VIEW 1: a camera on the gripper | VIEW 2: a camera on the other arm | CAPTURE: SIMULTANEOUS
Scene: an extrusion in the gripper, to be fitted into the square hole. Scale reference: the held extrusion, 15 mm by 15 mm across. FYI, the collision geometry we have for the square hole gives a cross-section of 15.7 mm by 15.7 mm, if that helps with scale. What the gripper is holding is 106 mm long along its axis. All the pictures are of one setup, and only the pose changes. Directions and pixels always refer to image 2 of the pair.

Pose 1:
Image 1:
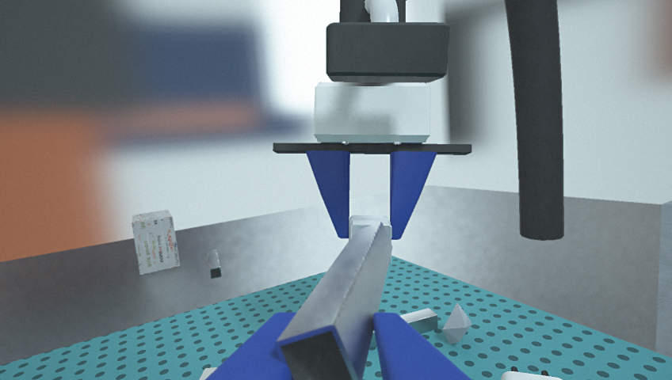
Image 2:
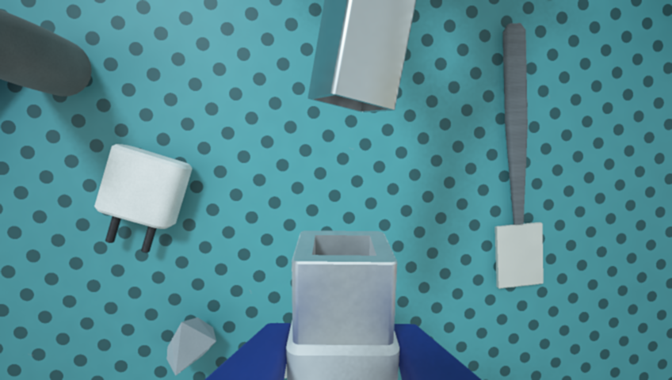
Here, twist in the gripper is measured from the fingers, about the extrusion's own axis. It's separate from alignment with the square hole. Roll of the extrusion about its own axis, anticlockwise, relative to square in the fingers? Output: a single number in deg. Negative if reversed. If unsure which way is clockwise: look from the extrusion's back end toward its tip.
+24
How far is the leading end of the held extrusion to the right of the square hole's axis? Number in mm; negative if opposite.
+0.9
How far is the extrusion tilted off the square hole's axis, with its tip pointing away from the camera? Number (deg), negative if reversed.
-5
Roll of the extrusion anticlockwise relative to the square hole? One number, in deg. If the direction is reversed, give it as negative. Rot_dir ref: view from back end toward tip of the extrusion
+24
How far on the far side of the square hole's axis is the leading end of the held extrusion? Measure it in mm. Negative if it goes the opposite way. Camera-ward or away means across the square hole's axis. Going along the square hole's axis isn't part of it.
-9.5

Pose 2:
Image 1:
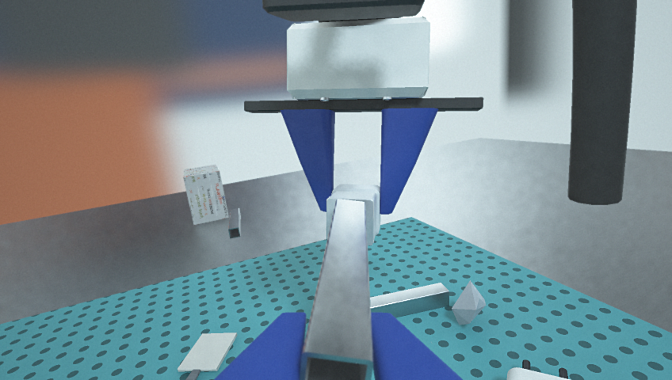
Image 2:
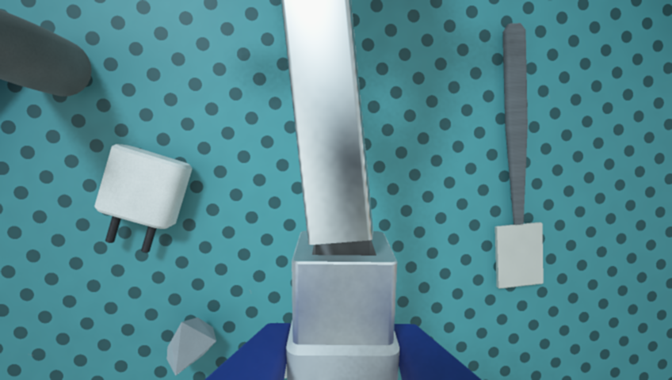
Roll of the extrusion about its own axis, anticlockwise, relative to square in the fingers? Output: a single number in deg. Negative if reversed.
-5
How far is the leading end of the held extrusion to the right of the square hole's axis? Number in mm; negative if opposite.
-0.2
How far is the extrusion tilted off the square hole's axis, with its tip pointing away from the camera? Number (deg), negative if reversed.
-6
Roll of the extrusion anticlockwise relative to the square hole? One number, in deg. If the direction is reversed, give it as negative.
-7
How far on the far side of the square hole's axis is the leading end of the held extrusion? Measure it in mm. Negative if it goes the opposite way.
-5.2

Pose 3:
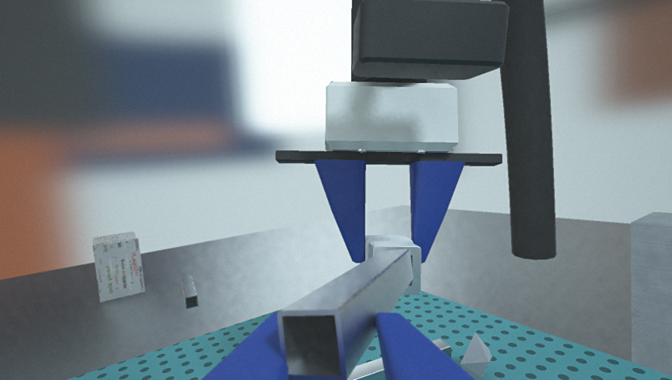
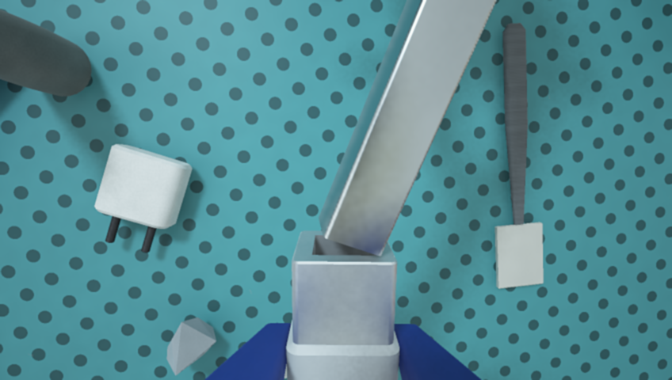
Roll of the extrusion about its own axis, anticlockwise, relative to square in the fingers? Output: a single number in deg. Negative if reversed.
+8
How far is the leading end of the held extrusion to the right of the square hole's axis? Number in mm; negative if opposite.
+1.2
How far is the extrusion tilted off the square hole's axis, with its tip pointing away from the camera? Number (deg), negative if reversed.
0
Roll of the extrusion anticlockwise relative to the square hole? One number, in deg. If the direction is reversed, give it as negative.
+8
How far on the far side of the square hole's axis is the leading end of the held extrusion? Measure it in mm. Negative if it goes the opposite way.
-3.5
